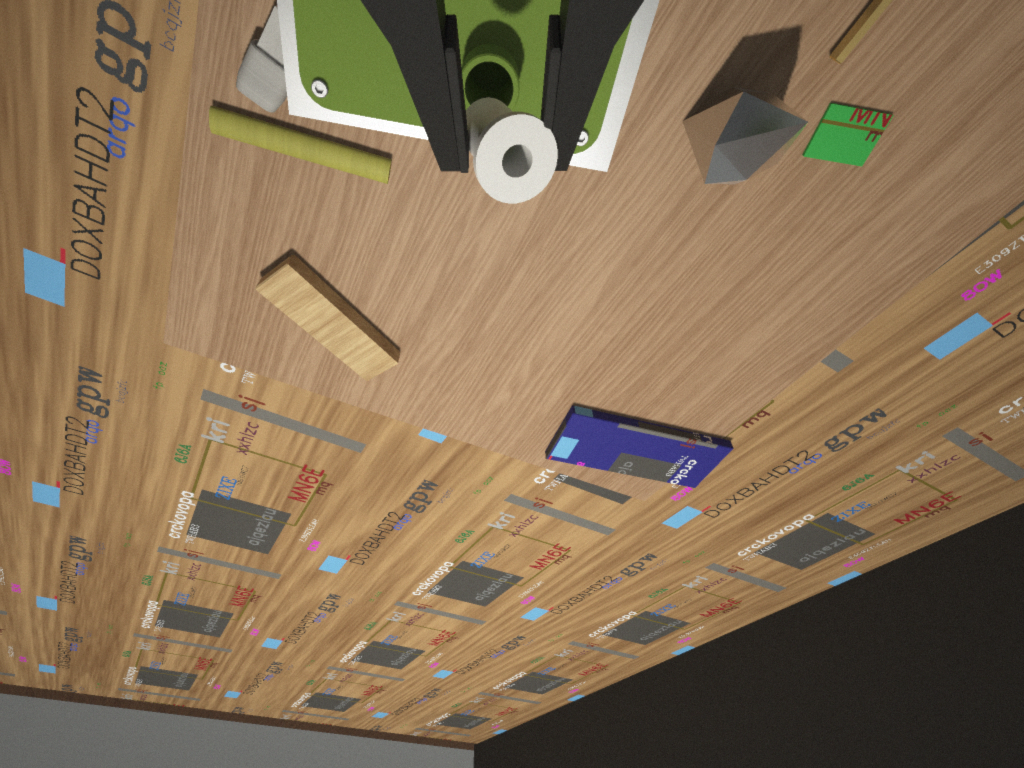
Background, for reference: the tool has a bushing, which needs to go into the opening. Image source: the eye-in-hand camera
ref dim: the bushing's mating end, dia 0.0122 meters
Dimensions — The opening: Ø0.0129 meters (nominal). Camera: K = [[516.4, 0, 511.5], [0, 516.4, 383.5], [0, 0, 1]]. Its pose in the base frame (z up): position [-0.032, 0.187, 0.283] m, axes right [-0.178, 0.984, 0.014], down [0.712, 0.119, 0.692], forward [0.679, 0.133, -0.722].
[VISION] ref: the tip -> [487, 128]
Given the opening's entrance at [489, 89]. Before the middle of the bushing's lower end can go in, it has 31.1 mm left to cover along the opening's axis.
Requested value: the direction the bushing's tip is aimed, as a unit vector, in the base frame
[0.07, -0.28, -0.96]
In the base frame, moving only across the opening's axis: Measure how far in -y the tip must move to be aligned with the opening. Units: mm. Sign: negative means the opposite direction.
0.1
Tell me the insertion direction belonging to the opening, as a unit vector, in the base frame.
[0.00, 0.00, -1.00]
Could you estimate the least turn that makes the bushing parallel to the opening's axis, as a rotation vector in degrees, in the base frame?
[16, 4, 0]
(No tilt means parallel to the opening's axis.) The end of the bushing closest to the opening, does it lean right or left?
It leans left.
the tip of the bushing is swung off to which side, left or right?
left
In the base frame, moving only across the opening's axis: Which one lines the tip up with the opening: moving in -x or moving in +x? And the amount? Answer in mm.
+x, 0.1 mm
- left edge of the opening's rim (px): [464, 89]
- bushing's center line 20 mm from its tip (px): [515, 159]
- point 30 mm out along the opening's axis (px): [486, 127]
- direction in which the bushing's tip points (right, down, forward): [-0.30, -0.64, 0.70]
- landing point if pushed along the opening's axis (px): [489, 89]
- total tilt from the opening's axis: 17 degrees
